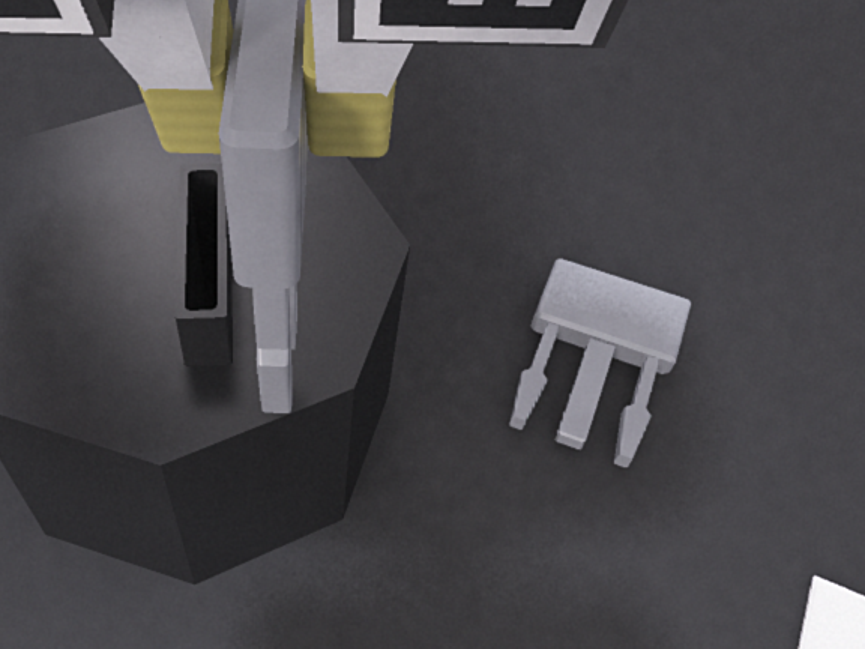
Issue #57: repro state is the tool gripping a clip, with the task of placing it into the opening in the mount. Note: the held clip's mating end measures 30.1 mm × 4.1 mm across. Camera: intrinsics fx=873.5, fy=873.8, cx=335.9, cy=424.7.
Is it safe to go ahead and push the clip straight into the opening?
Not yet. Roll the clip 6° counterclockwise, as seen from its back end. Move the clip 11 mm left and 25 mm farther from the camera. Then guide it straight in.
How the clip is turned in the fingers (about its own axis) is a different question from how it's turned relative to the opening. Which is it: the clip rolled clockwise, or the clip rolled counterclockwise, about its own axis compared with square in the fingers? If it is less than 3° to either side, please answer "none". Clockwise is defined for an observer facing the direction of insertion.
none
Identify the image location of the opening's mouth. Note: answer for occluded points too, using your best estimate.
[201, 236]
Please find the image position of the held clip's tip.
[282, 334]
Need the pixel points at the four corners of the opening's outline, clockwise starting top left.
[187, 170], [217, 169], [217, 309], [184, 311]
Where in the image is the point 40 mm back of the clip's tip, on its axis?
[273, 101]
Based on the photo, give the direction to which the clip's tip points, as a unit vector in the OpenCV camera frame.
[-0.03, 0.53, 0.85]
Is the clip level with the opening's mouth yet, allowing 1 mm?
no
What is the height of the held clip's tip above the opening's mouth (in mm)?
5 mm
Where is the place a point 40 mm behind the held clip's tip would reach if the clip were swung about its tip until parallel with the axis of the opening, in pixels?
[274, 101]
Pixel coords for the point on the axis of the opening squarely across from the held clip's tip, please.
[198, 213]
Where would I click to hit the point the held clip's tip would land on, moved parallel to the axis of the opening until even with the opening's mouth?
[282, 354]
